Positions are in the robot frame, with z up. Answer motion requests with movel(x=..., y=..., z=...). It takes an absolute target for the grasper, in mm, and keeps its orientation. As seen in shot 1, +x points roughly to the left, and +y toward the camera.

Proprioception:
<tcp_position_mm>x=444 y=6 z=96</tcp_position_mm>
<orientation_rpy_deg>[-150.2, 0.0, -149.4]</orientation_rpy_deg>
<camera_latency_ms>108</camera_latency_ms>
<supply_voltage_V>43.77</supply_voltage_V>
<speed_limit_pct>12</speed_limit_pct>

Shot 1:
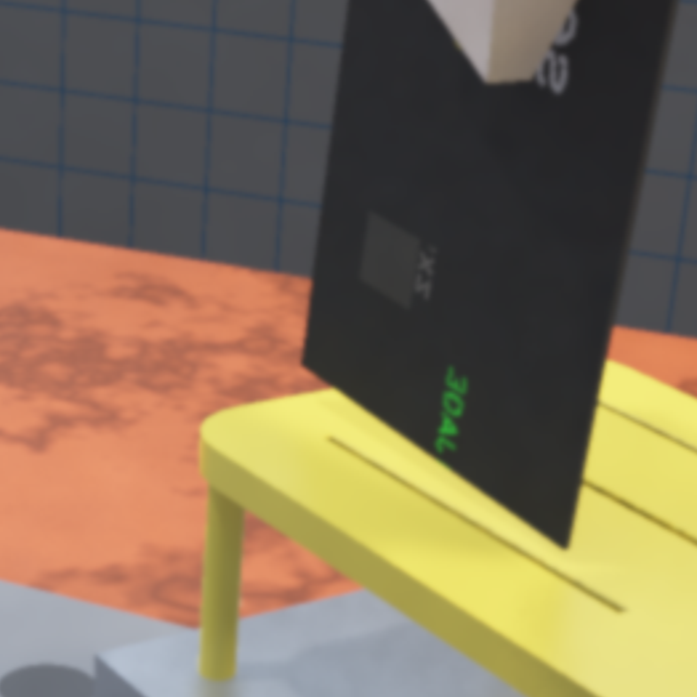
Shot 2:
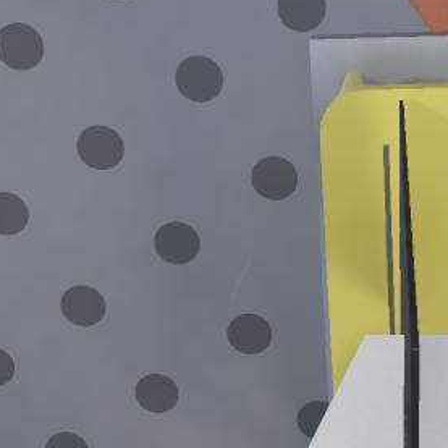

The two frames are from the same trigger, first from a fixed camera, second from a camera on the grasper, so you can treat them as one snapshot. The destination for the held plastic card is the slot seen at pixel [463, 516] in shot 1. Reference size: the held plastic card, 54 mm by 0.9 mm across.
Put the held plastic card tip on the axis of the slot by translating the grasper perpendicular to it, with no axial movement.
movel(x=440, y=18, z=96)
